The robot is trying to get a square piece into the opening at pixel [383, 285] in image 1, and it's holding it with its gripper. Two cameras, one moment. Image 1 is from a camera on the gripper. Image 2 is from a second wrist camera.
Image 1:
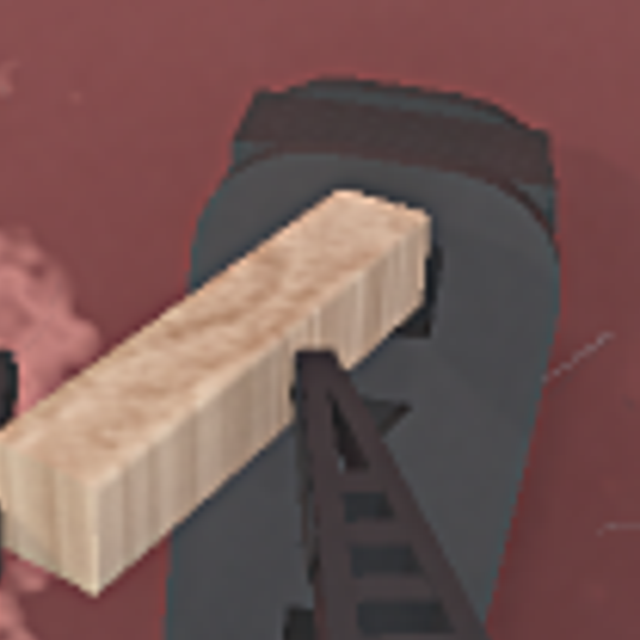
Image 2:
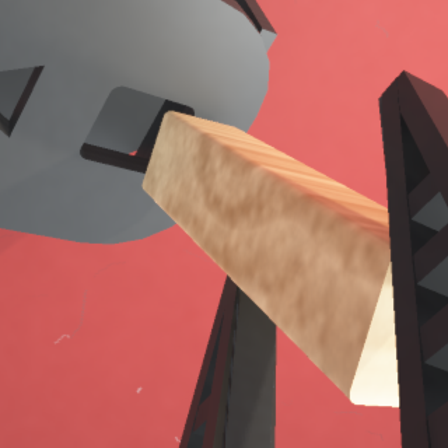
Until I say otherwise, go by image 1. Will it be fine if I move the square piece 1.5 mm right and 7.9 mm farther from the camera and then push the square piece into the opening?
Not yet. Swing the square piece's rear end 23° right and 5° closer to the camera, pivoting on its tip. Twist it 3° clockwise, as seen from its rear end. Then make that move, and guide it straight in.
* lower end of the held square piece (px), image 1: (378, 247)
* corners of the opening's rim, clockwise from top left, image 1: (335, 228), (445, 245), (429, 340), (323, 323)
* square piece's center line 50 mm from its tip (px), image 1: (136, 443)
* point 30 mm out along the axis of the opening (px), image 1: (357, 408)
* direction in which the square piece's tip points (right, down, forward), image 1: [0.60, -0.39, 0.70]
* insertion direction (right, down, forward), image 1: [0.24, -0.44, 0.87]
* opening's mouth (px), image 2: (138, 132)
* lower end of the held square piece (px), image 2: (192, 158)
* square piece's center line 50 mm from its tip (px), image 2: (347, 272)
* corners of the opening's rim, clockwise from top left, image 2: (114, 83), (198, 109), (159, 177), (76, 157)
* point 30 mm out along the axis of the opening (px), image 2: (172, 264)
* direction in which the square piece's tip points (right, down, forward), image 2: [-0.49, -0.13, 0.86]
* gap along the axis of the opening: 5.3 mm
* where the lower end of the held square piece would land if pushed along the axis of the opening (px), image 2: (185, 139)
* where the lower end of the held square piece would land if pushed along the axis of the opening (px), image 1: (382, 230)
